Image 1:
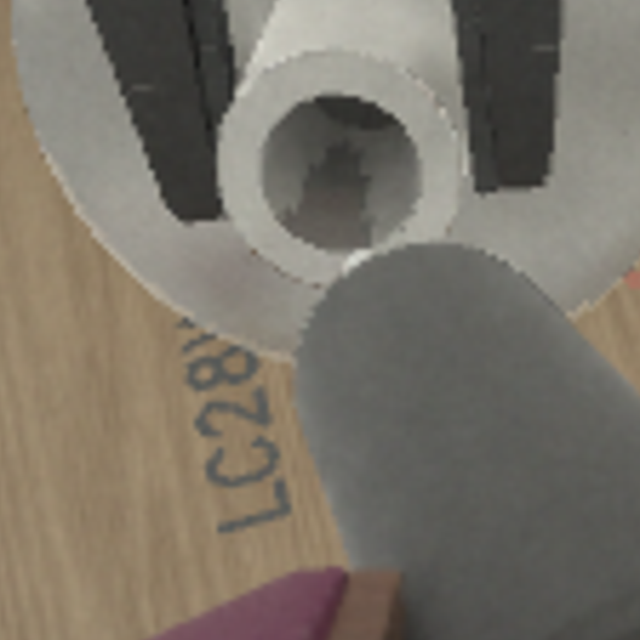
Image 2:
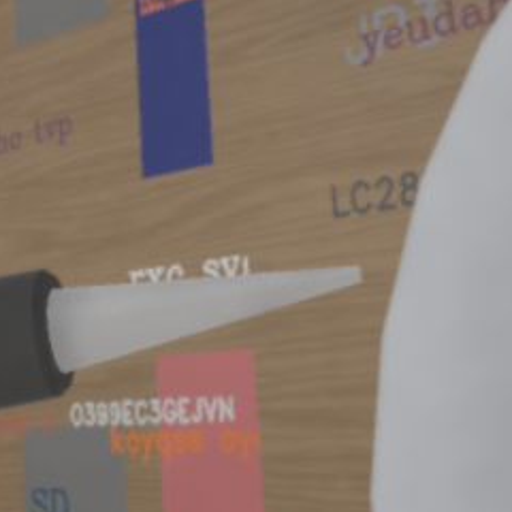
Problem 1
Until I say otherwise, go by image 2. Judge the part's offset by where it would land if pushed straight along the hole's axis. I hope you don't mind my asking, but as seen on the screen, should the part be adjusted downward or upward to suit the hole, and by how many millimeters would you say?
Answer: Upward, 0.8 mm

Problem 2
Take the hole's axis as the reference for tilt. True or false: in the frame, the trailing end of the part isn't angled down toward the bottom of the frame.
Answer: False

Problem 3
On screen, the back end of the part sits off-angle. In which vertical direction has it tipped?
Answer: Down

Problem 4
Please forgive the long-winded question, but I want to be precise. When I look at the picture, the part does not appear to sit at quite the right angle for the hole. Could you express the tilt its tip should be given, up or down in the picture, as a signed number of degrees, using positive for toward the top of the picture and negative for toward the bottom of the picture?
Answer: -11°

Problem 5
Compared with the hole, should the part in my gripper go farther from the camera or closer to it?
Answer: It should go closer to the camera.

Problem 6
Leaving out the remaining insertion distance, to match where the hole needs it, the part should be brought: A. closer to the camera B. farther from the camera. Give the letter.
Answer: A

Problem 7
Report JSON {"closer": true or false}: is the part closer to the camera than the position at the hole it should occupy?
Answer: {"closer": false}

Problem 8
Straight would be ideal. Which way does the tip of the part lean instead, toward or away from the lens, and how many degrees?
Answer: Away from the lens, 5°

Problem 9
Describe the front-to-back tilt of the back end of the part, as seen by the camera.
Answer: Leaning toward the camera

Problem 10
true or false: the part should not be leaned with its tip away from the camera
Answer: true
